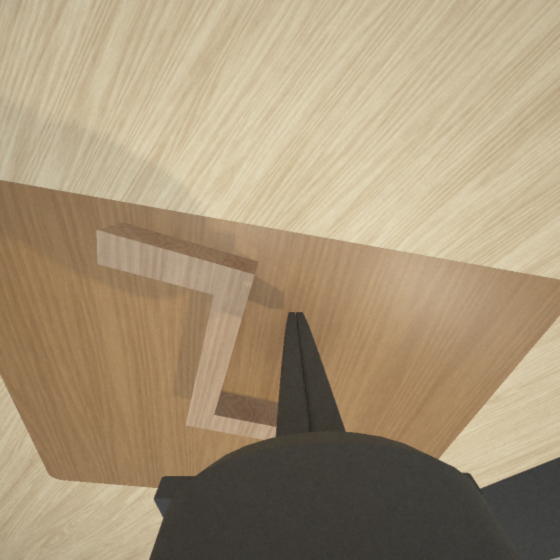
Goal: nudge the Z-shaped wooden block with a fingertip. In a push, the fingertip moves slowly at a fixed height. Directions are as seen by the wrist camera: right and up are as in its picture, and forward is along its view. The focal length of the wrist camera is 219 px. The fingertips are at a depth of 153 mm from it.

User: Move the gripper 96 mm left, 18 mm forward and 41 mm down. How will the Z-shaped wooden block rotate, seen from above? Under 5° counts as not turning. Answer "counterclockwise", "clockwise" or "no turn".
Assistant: counterclockwise

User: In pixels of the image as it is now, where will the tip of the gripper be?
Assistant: [171, 367]
